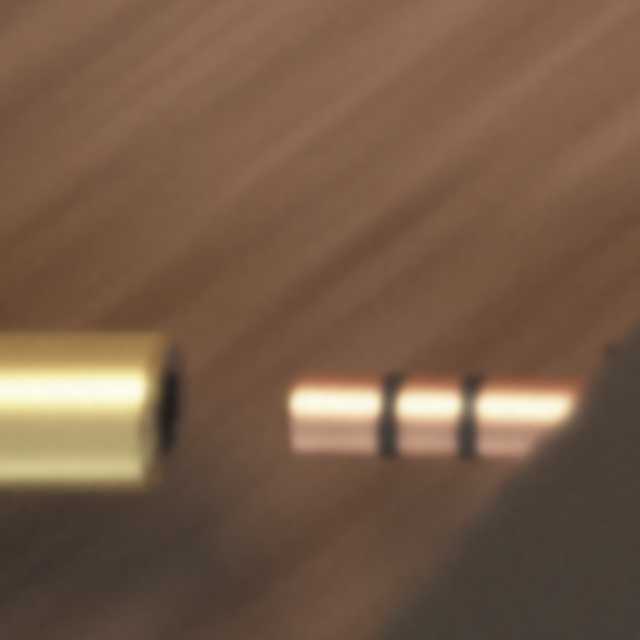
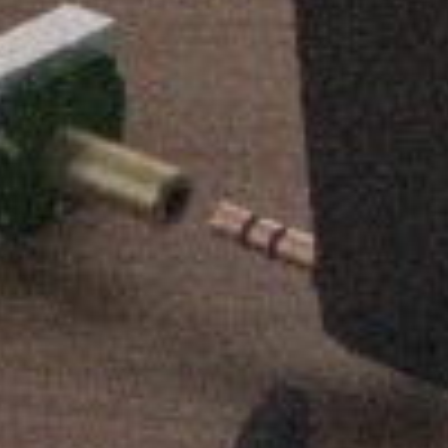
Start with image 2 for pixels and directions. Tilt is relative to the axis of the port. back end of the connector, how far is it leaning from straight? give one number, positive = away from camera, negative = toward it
-1.5°
